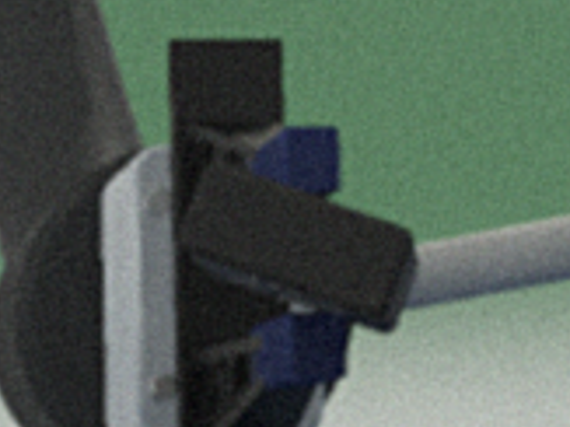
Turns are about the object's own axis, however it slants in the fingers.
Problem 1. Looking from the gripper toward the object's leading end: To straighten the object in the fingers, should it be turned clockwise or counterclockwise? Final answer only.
Clockwise
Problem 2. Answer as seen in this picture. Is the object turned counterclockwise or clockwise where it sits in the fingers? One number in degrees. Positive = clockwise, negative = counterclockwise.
22
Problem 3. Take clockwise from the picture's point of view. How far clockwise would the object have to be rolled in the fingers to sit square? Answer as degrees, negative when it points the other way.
-22
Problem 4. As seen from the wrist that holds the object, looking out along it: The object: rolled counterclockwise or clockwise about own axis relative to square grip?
Counterclockwise
